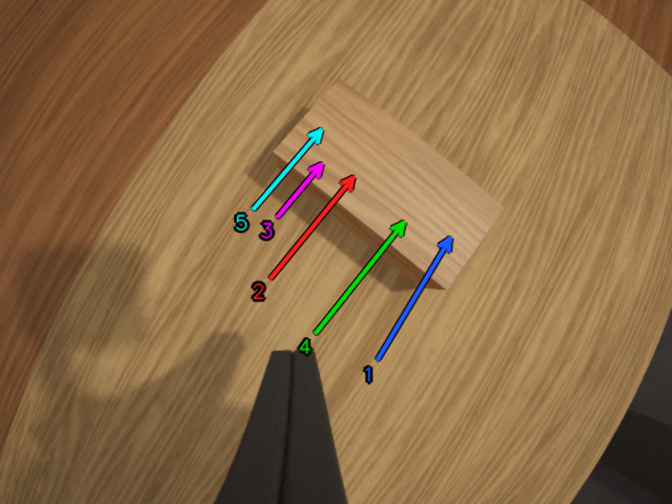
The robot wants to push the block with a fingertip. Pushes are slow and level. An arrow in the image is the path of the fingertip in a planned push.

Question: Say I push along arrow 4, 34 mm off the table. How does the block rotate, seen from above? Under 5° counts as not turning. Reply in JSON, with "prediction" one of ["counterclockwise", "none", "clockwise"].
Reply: {"prediction": "counterclockwise"}
